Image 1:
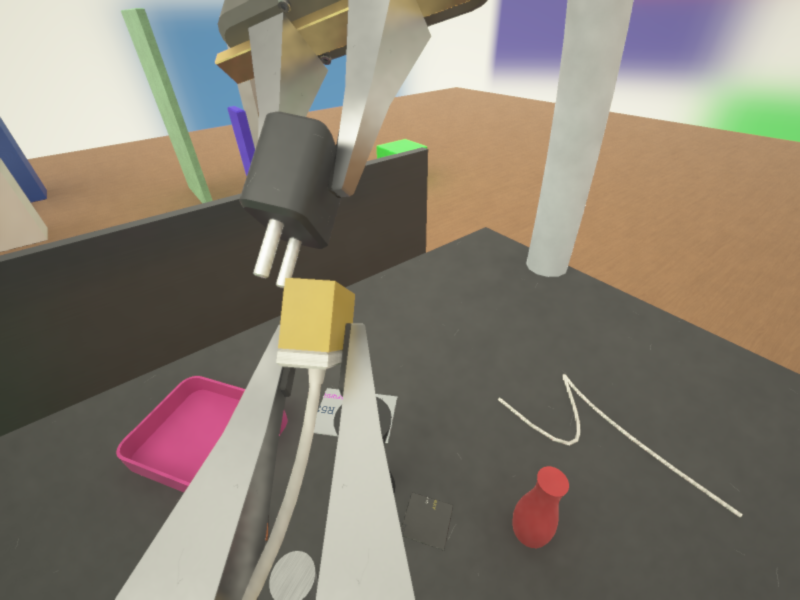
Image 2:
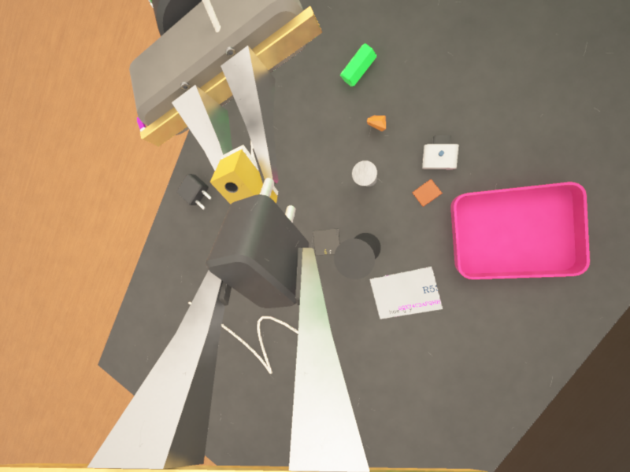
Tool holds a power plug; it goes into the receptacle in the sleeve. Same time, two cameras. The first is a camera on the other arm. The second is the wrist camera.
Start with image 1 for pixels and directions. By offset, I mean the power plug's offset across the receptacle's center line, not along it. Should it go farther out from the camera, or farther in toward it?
Farther in toward the camera, 10.2 mm.
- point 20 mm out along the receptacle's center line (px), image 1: x=330, y=225
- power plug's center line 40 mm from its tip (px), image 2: x=260, y=266
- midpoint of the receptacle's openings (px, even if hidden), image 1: x=324, y=287
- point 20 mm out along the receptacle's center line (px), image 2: x=235, y=230
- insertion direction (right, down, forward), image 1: [-0.07, 0.99, -0.09]
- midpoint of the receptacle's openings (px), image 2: x=243, y=201
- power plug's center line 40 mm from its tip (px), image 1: x=304, y=171
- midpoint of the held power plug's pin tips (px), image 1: x=272, y=282
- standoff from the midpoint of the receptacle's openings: 0.9 mm
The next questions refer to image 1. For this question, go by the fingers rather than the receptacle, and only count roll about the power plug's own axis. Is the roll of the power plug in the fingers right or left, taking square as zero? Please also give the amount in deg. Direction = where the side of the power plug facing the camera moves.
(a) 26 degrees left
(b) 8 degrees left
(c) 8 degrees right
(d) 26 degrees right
d
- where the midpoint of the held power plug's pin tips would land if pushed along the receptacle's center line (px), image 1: x=271, y=285
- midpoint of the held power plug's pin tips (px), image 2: x=281, y=195
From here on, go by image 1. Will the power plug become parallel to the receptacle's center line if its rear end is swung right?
no
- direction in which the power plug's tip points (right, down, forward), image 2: [0.13, -0.79, 0.60]
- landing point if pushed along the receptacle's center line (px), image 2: x=281, y=194
